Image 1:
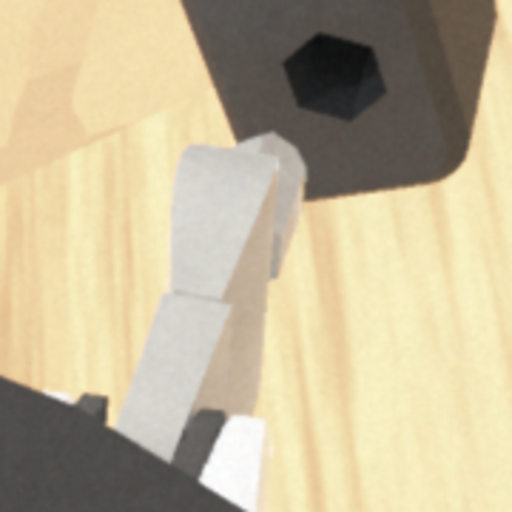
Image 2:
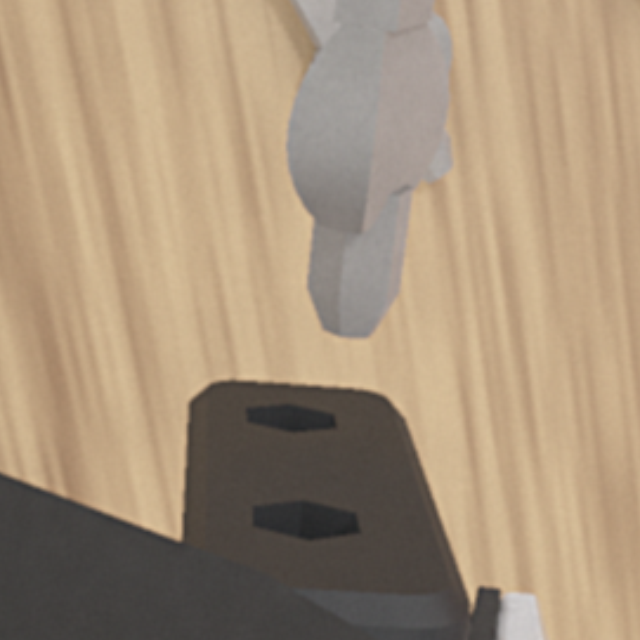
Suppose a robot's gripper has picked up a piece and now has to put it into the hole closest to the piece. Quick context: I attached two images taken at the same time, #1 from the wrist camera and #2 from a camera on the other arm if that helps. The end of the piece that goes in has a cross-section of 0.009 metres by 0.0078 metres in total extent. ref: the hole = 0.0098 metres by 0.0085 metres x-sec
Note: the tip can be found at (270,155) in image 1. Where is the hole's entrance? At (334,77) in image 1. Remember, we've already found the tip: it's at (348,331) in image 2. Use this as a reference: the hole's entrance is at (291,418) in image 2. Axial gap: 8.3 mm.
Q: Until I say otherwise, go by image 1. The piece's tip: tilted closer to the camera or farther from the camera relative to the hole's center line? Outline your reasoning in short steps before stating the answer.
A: If it were straight, the piece would be seen about 40° from end-on
It's seen about 37° from end-on
Its rear end leans 40 - 37 = 3° closer to the camera, so its tip points farther from the camera
=> Farther
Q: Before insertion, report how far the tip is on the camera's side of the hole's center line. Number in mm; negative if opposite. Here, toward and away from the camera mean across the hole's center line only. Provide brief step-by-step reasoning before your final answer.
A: Image 1: tip at (270,155), hole at (334,77)
Image 2: tip at (348,331), hole at (291,418)
Let g be the gap along the axis, d the offset away from image 1's camera, and s the offset to the right in image 1
s ≈ -3.4 mm
In image 1 it looks 7.9 mm out along the axis: 0.6 g + 0.8 d + 0.01 s = 7.9
In image 2 it looks 8.4 mm out along the axis: 0.96 g + 0.24 d + 0.12 s = 8.4
Solving: g = 8.2 mm, d = 3.7 mm
=> -3.7
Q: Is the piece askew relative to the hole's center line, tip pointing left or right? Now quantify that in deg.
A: Right, 2 degrees
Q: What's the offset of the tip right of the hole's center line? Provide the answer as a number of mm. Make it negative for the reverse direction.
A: -3.4
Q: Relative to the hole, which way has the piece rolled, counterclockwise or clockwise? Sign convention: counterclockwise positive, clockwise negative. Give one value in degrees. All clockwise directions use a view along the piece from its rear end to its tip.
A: -21
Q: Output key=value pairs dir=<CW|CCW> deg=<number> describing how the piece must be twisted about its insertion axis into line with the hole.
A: dir=CCW deg=21
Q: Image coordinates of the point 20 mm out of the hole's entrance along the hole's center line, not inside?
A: (293,221)
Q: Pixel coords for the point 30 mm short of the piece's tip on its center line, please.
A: (186,376)
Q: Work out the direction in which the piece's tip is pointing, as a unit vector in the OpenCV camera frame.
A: [0.26, -0.72, 0.65]
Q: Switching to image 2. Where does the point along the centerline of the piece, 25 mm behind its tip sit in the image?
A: (380,49)
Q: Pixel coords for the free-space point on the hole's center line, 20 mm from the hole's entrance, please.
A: (308,201)
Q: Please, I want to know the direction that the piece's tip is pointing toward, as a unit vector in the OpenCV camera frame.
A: [-0.11, 0.87, 0.48]
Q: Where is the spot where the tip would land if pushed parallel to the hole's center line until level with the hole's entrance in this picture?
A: (340,417)
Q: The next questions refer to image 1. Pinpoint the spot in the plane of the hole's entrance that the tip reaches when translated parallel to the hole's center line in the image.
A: (288,98)
